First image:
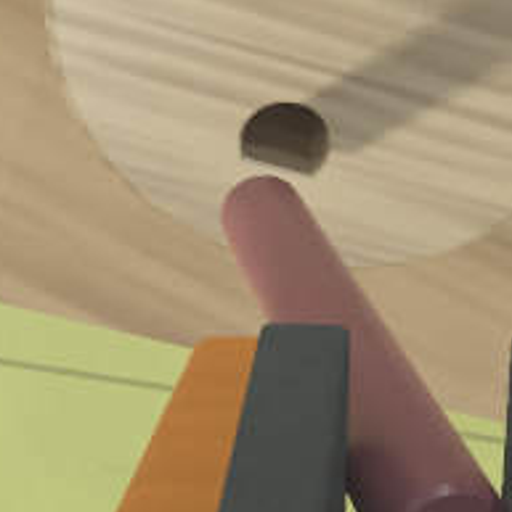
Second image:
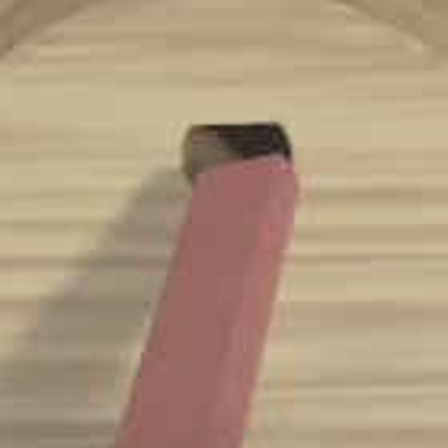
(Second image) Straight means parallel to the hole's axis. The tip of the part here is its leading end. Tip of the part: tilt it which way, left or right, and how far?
6° to the left

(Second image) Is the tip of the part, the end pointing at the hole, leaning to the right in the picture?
Yes

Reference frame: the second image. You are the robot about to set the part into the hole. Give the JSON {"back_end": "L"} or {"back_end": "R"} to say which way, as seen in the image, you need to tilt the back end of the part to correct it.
{"back_end": "R"}

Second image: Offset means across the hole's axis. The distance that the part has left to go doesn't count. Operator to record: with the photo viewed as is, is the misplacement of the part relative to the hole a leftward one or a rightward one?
Rightward

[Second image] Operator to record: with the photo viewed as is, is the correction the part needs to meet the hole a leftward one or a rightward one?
Leftward

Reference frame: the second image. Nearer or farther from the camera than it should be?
nearer

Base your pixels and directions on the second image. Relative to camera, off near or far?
Near

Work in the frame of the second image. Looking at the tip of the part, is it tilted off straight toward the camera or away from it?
Toward

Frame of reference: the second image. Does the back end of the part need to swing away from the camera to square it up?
No

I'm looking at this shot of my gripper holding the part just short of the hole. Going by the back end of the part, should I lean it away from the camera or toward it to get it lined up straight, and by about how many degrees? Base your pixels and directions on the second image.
Toward the camera, 15°

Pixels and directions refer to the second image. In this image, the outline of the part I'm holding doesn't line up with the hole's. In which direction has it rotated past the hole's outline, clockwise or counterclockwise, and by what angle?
Counterclockwise, 16°.

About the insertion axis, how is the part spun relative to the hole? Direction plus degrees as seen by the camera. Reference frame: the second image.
CCW 16°

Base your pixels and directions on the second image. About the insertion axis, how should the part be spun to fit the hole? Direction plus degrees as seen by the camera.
CW 16°
